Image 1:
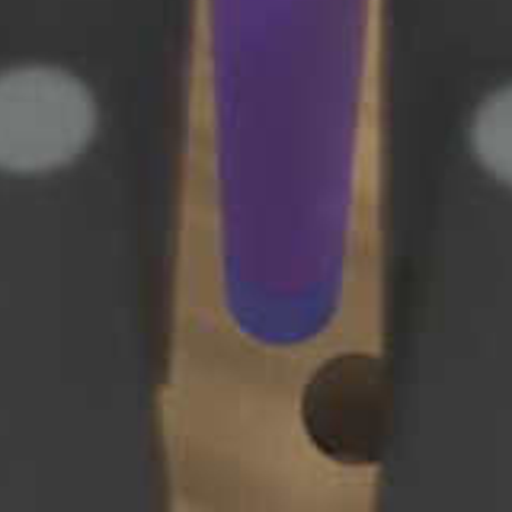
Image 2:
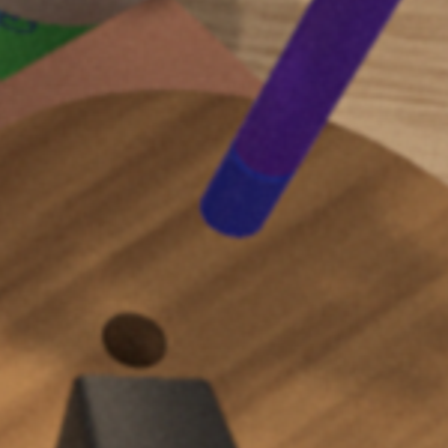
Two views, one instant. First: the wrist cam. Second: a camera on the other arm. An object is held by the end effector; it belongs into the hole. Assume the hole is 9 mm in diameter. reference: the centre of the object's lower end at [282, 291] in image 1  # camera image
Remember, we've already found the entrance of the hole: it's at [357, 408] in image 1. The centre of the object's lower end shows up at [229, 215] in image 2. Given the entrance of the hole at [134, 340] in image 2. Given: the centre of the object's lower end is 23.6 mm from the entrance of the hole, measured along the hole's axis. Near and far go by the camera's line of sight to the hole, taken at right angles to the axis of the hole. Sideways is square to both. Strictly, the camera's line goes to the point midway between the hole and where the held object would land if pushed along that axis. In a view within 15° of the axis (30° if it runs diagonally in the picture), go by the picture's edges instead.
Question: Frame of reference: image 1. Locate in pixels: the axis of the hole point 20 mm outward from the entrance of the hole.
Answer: [367, 342]
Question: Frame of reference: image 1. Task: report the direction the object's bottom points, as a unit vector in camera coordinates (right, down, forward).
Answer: [0.00, 0.48, 0.87]
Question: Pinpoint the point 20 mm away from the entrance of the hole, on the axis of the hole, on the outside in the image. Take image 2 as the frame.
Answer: [181, 256]
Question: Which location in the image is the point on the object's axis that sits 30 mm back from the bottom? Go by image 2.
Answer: [321, 58]
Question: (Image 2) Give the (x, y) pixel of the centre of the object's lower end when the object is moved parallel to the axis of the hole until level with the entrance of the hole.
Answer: [170, 317]
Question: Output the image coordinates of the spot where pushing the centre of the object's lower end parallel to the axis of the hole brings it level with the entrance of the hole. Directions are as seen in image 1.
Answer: [279, 374]
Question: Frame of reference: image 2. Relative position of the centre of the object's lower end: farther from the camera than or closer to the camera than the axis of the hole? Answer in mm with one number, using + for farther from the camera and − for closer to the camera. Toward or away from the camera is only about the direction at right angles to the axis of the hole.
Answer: +6
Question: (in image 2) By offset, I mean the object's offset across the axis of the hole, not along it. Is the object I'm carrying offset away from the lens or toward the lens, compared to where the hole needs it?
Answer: It's offset away from the lens.
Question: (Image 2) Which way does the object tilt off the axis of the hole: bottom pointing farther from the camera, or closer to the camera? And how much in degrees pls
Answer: 0 deg
